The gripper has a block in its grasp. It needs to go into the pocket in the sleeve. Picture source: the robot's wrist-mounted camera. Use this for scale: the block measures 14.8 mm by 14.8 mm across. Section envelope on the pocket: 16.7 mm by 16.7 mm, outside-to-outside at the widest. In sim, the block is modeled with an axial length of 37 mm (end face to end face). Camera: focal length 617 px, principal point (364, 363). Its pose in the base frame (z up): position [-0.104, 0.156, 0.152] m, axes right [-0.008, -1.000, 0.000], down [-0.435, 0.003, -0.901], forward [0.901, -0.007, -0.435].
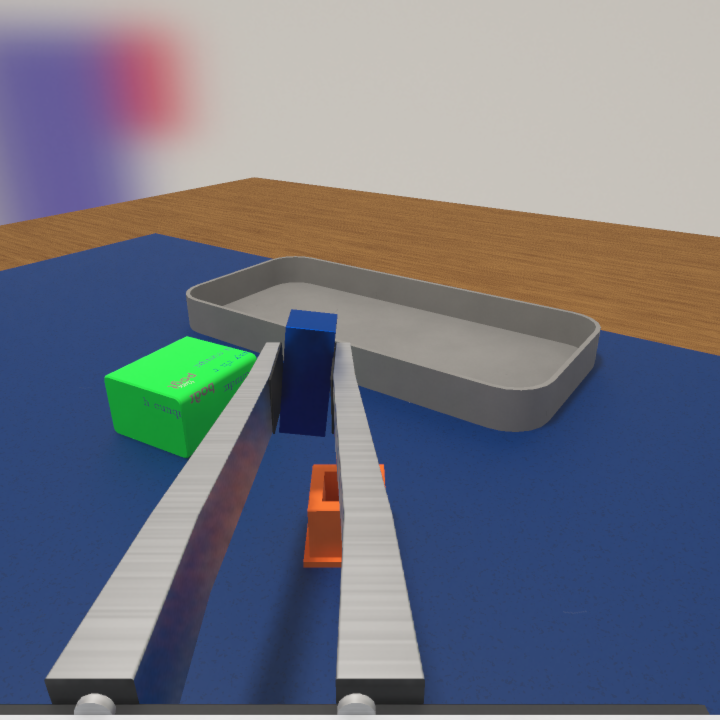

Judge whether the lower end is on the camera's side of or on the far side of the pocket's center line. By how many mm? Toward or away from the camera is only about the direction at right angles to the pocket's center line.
4.8 mm to the far side
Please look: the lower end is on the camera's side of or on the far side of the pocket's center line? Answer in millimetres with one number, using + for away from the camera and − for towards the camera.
4.8
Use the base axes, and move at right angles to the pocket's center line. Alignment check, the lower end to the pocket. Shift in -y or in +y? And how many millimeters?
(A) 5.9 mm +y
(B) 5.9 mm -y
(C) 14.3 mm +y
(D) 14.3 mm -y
D
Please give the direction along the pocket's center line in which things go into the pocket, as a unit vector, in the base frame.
[0.00, 0.00, -1.00]
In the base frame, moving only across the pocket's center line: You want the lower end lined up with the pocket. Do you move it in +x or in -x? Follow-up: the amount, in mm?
3.9 mm -x
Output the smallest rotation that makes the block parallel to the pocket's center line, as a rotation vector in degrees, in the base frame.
[-7, 0, 0]
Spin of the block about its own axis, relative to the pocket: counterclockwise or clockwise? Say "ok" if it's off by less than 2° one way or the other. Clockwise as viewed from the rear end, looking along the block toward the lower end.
ok
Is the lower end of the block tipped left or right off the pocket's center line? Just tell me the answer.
left
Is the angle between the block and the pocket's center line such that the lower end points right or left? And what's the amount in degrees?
7° left
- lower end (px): (304, 423)
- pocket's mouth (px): (347, 485)
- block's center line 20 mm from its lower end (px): (308, 369)
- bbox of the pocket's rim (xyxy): [321, 471, 372, 501]
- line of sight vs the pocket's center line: 53°
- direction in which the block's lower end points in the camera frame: [-0.11, 0.90, 0.43]
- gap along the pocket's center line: 22.6 mm
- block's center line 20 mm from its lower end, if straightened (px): (301, 369)
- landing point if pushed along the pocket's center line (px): (306, 479)
